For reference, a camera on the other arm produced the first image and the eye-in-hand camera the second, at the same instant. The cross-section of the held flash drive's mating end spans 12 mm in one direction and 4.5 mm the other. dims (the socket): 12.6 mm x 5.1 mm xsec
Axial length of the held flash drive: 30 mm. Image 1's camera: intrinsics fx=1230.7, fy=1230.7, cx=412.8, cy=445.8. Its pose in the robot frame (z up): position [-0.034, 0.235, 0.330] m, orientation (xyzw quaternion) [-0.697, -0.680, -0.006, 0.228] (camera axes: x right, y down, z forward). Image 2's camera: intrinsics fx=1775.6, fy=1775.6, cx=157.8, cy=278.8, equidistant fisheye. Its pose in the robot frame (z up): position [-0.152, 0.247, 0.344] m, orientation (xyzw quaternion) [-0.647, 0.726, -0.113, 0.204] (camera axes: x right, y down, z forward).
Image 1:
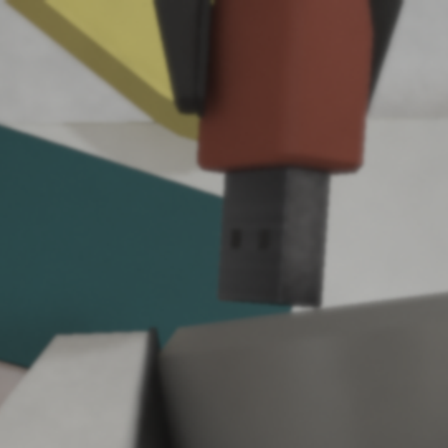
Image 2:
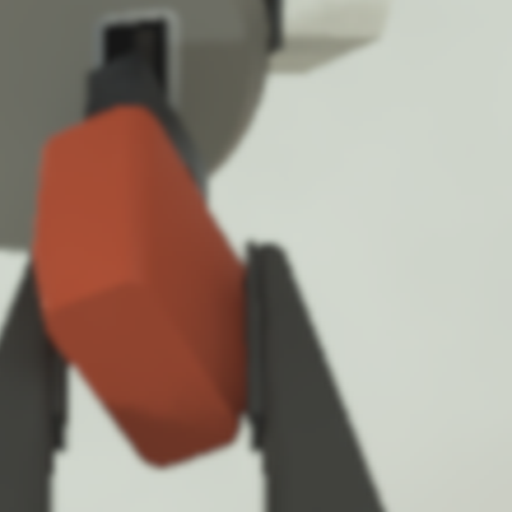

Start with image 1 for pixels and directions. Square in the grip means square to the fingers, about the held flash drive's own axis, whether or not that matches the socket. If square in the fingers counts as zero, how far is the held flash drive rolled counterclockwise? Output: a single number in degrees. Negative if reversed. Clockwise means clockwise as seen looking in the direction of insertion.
27
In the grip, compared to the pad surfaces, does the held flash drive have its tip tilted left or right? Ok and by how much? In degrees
0 degrees
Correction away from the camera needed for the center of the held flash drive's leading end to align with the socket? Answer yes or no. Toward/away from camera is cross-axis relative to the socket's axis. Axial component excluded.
no
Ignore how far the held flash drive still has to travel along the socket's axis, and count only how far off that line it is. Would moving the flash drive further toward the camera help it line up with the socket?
Yes
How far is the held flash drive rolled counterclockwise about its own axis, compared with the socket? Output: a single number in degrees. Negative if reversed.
27
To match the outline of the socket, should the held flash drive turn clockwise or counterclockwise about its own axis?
clockwise
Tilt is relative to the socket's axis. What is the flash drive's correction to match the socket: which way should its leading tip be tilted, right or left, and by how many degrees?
Right, 12 degrees
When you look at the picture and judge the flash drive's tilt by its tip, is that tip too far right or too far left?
The tip is too far left.
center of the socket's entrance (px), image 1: (278, 315)
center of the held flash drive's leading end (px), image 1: (267, 304)
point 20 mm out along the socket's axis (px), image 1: (245, 90)
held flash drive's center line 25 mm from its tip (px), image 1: (285, 23)
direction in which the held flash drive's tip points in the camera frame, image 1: [-0.08, 0.99, 0.11]
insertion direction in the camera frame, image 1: [0.13, 0.99, 0.11]
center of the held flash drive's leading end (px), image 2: (148, 119)
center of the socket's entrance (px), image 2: (136, 89)
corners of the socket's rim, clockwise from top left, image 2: (101, 23), (169, 15), (168, 152), (104, 160)
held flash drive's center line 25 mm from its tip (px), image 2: (146, 331)
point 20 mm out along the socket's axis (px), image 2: (194, 253)
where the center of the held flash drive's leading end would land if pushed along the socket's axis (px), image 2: (145, 110)
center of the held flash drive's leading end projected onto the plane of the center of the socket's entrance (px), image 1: (269, 316)
